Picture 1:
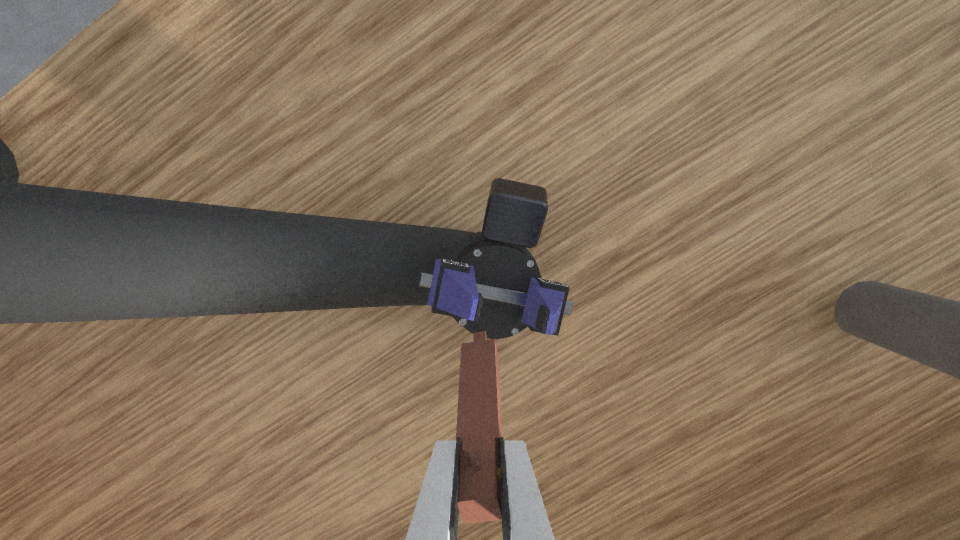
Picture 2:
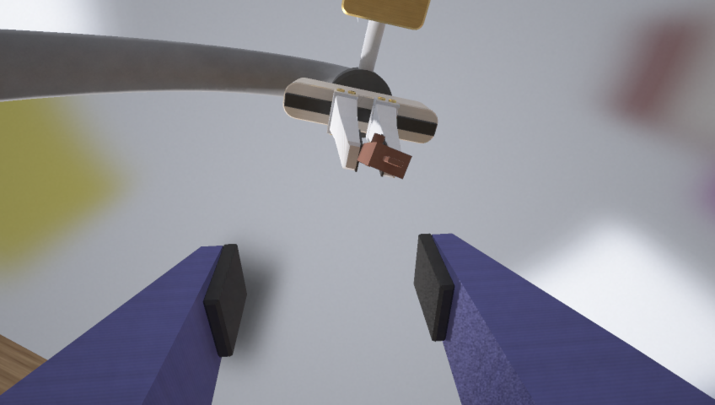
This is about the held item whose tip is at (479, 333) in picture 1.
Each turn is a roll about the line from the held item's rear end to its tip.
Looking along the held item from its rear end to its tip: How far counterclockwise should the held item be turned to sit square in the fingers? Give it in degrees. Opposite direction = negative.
-10

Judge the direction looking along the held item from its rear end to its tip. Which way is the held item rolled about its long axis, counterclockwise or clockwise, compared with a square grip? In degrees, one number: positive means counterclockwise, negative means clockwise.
+10

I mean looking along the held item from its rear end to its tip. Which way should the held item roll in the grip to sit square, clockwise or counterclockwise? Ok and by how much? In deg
Clockwise, 10°

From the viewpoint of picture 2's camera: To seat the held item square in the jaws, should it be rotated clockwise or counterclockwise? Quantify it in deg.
Counterclockwise, 10°
